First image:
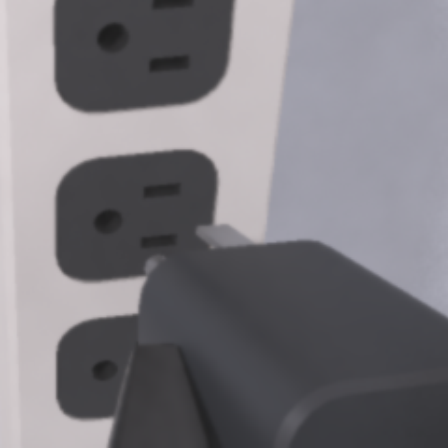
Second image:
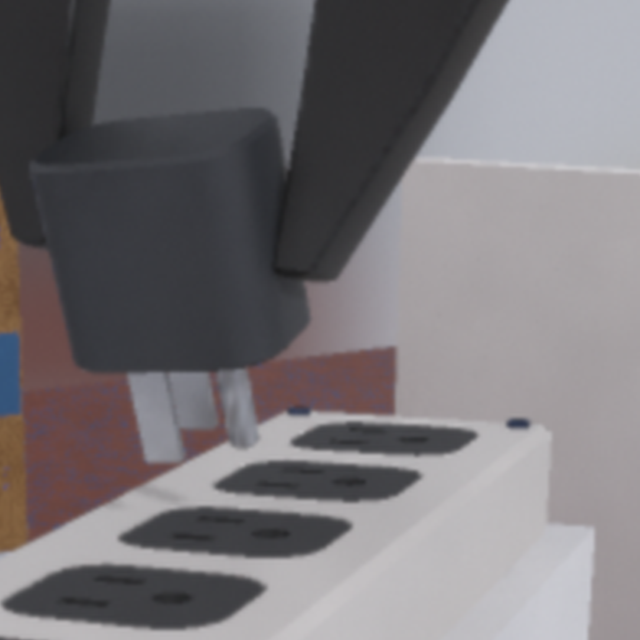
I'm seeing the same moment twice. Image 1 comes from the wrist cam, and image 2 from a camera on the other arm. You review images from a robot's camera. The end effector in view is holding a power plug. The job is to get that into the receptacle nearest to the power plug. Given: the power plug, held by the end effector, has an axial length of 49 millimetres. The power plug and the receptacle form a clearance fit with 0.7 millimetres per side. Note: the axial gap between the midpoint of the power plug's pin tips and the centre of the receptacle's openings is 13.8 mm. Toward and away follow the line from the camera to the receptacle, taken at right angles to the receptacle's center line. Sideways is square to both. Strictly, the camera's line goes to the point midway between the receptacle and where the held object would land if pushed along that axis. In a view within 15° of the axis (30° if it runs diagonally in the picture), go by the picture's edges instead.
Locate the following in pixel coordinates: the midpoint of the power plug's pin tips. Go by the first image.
(185, 263)
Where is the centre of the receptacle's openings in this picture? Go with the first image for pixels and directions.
(136, 218)
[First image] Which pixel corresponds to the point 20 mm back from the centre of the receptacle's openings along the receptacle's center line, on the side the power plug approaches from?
(177, 291)
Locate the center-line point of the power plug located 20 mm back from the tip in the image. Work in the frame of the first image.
(254, 325)
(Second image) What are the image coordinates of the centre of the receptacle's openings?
(236, 530)
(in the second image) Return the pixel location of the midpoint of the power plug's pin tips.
(211, 444)
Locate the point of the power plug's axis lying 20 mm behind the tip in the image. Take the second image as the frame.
(188, 325)
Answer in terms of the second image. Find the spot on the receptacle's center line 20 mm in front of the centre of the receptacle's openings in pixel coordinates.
(236, 406)
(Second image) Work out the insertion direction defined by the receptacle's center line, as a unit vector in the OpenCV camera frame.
[0.02, 0.94, 0.34]
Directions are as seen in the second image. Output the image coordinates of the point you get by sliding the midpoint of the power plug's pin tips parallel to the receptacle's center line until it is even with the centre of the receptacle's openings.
(211, 529)
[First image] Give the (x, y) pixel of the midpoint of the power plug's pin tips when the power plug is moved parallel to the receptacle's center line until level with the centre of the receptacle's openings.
(155, 215)
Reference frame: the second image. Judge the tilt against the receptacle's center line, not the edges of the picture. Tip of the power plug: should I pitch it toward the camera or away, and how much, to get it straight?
Toward, 11°
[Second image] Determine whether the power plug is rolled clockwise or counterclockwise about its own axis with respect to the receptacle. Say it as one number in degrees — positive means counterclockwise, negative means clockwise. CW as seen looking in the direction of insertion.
-4
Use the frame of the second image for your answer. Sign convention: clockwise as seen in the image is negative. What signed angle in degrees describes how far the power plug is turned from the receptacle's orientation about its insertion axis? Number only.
-4
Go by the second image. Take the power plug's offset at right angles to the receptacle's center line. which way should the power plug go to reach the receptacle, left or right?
right
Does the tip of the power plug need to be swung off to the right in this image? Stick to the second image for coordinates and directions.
No.
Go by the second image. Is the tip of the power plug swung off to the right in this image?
Yes.
